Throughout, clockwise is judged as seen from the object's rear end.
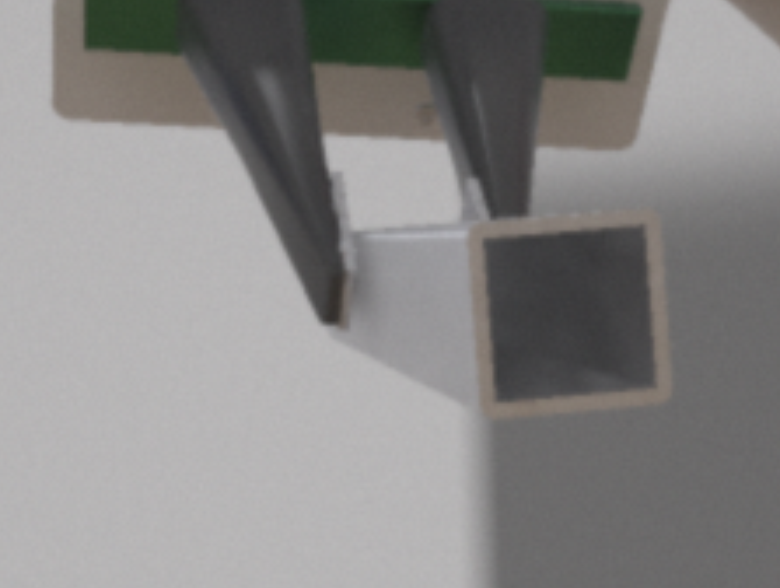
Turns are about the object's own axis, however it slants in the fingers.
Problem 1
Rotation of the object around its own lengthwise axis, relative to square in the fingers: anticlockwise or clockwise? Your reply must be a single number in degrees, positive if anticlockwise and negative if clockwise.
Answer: -8

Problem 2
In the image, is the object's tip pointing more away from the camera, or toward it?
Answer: toward
